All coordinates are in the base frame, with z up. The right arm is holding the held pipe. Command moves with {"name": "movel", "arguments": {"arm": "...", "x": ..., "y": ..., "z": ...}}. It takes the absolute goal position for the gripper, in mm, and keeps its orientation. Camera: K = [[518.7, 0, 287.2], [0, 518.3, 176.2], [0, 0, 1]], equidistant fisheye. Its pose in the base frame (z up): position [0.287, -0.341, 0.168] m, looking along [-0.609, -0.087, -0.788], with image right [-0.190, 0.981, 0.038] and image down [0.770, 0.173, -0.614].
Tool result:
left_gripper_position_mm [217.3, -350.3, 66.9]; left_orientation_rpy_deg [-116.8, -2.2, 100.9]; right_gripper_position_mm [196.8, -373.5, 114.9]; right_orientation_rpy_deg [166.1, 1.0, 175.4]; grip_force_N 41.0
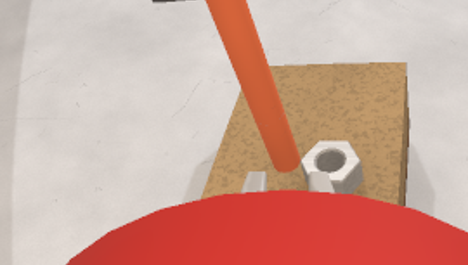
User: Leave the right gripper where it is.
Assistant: {"name": "movel", "arguments": {"arm": "right", "x": 196.8, "y": -373.5, "z": 114.9}}
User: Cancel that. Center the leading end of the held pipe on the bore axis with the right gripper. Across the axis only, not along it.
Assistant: {"name": "movel", "arguments": {"arm": "right", "x": 189.6, "y": -362.9, "z": 117.5}}
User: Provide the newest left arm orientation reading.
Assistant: [-116.8, -2.2, 100.9]
